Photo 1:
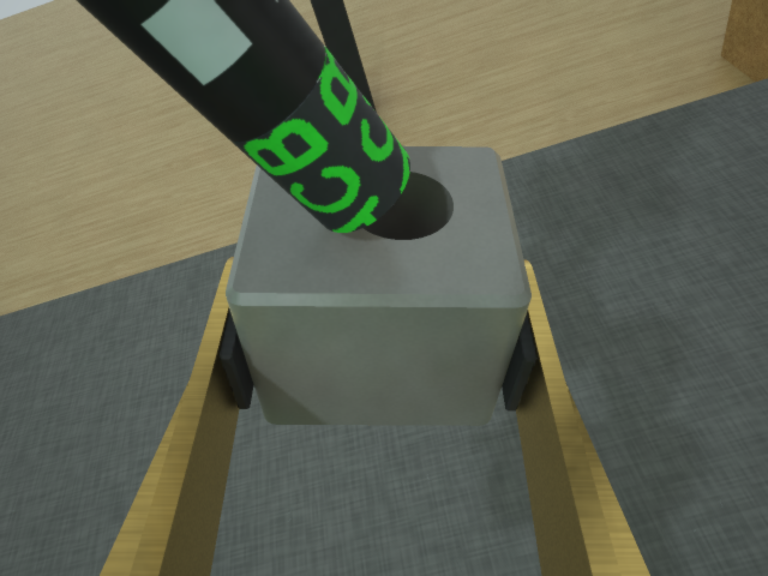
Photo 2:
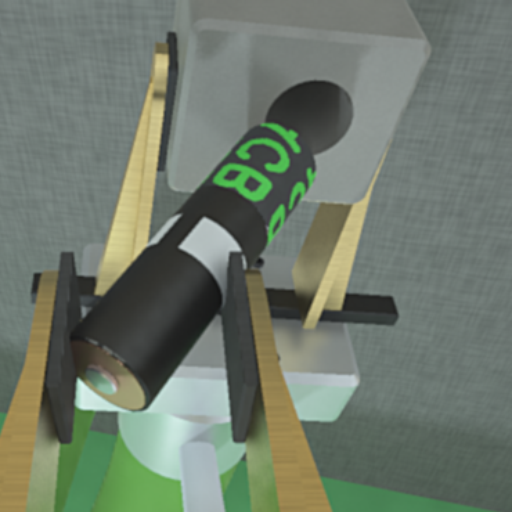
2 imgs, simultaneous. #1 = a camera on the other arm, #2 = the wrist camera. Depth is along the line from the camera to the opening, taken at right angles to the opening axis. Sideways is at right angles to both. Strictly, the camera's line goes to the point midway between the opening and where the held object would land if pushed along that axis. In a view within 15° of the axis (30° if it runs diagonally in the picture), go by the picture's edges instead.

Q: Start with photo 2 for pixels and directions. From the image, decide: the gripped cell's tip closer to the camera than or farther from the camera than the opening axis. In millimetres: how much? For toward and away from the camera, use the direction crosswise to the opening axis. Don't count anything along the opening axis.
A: 1.9 mm farther

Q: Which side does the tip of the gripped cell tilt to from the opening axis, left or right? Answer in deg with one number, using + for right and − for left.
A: 32

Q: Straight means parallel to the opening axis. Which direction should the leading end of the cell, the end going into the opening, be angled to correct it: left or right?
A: left

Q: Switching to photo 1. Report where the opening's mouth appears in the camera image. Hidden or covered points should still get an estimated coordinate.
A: (401, 203)

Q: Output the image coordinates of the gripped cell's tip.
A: (363, 187)

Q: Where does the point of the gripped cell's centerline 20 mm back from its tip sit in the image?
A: (284, 102)

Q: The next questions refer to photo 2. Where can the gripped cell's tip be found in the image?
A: (277, 160)

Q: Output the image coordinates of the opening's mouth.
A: (308, 120)

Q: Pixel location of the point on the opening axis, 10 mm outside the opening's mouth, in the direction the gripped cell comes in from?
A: (316, 148)

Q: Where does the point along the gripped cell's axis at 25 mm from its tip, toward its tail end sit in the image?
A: (220, 231)

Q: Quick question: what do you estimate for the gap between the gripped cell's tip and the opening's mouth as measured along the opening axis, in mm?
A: 7.9

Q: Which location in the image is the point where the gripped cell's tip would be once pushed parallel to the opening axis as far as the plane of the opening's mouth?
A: (272, 139)

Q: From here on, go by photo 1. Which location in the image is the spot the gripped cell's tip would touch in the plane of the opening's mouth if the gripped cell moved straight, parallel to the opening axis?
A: (364, 223)

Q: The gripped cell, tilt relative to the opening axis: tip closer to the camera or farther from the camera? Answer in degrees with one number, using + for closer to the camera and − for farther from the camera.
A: -7

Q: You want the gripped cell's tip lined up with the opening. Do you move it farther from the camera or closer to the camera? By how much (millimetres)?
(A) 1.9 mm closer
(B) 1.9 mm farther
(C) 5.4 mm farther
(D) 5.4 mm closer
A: C

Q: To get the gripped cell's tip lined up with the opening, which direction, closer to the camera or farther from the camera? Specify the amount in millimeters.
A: 5.4 mm farther
